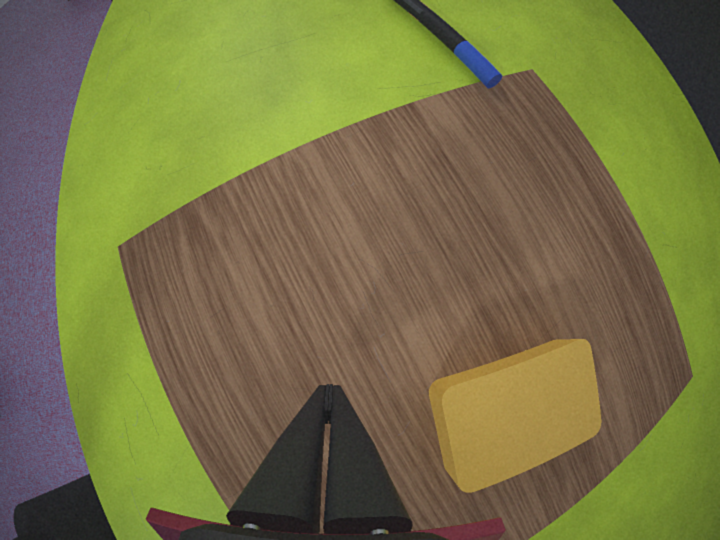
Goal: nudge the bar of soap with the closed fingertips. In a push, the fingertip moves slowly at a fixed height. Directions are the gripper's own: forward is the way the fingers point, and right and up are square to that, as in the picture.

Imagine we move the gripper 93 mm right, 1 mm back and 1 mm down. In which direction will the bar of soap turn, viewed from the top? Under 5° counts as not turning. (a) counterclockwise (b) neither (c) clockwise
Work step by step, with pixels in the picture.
The push goes from (330, 391) to (509, 383).
In the picture, it goes mostly right.
The center of mass is at (520, 411). Projected to the push's height, it's at (525, 413).
The push's line passes above the center of mass.
Pushing right, above the center of mass, turns it clockwise.
Answer: c
